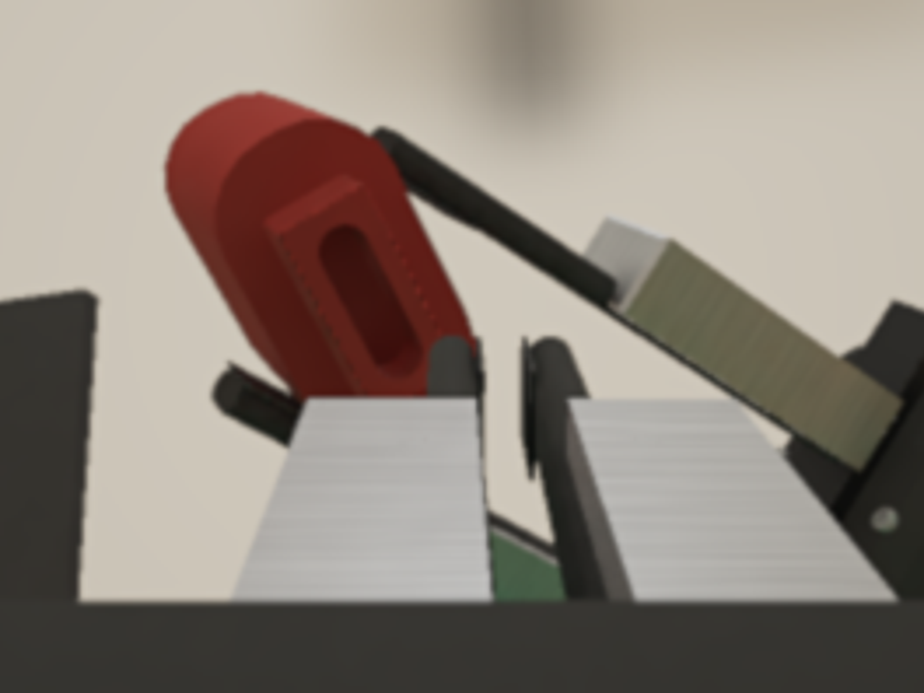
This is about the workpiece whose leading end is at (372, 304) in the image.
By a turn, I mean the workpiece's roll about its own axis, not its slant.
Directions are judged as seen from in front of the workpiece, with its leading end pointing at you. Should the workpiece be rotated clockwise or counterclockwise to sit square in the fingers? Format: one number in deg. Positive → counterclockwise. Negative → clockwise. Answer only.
29
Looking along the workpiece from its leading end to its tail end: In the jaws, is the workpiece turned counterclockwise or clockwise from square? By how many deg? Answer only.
clockwise, 29°
